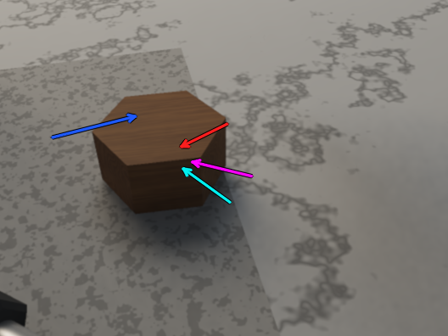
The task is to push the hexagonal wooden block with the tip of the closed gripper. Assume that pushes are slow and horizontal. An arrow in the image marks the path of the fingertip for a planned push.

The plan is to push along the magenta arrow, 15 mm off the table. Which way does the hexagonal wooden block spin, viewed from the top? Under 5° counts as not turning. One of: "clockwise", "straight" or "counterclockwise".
straight
